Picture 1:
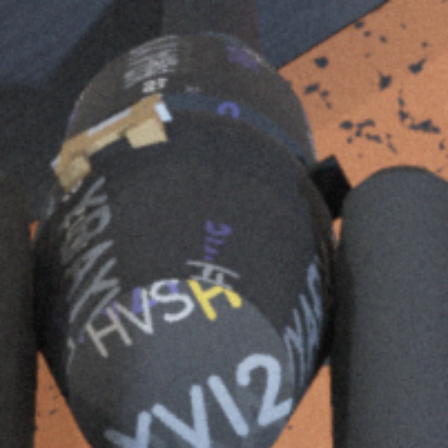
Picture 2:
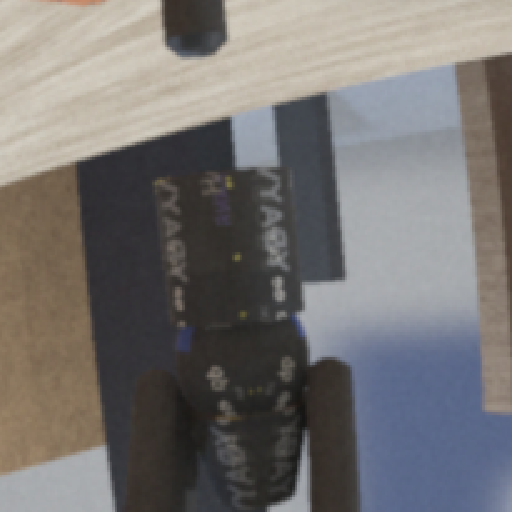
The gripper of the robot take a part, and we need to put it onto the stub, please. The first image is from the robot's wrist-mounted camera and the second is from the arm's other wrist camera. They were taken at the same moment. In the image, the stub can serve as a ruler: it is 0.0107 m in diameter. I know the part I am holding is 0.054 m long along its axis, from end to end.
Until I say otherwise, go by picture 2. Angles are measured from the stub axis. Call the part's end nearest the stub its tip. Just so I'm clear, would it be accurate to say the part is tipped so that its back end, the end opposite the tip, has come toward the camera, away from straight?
No
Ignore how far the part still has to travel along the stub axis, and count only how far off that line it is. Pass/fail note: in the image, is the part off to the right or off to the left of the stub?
Off to the right
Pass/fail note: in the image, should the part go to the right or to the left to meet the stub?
To the left
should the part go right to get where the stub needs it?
no
